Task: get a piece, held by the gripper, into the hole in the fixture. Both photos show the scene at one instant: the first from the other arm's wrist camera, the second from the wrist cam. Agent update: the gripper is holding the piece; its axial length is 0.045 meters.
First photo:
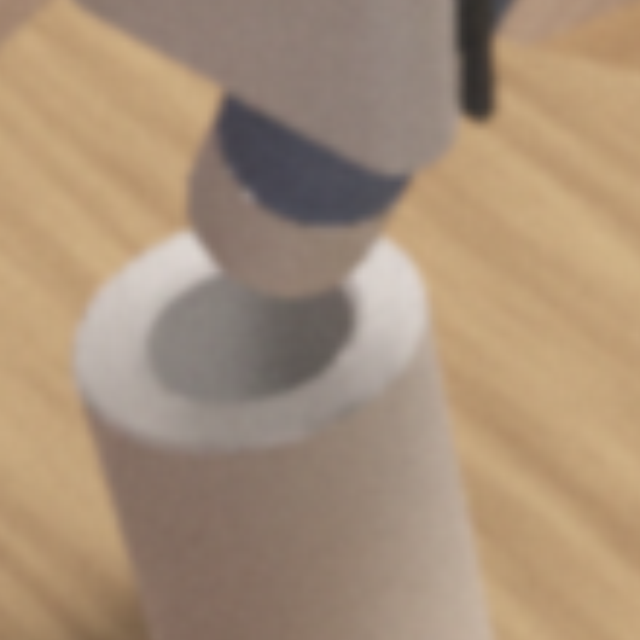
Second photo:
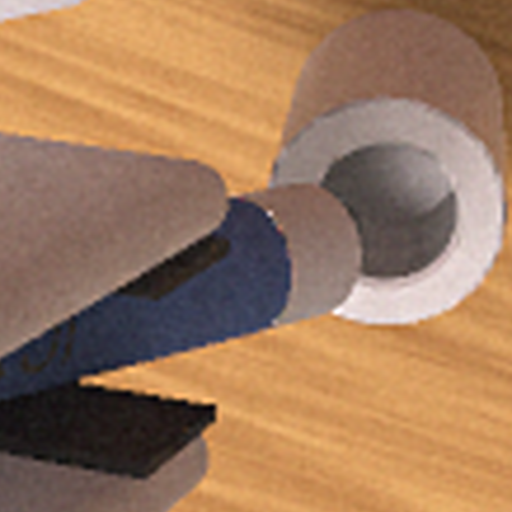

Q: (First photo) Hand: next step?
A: Swing the piece's back end 17° left and 30° to the far side, pivoting on its leading end. Move the piece 3 mm left and 5 mm to the far side. Then guide it straight in.
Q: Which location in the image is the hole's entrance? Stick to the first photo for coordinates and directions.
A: (247,323)
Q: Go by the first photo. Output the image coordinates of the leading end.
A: (282,207)
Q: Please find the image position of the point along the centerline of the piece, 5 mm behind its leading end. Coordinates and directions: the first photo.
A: (302,168)
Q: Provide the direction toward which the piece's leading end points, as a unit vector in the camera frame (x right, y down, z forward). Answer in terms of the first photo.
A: [-0.36, 0.43, 0.83]
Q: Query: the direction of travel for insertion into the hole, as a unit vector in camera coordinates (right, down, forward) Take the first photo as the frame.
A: [0.06, 0.77, 0.63]
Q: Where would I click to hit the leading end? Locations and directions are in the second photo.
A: (308,248)
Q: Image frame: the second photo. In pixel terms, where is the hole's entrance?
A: (385,214)
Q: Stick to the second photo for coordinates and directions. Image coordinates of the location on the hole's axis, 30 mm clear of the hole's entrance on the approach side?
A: (368,353)
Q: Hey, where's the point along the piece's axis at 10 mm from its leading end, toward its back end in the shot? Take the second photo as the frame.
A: (228,267)
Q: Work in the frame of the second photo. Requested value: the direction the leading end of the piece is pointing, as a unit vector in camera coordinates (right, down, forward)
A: [0.62, 0.04, 0.79]
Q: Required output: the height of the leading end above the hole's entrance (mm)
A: 11 mm
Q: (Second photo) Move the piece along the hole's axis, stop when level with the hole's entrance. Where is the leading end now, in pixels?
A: (318,203)
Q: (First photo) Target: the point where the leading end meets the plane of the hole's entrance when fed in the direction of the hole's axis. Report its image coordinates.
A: (317,361)
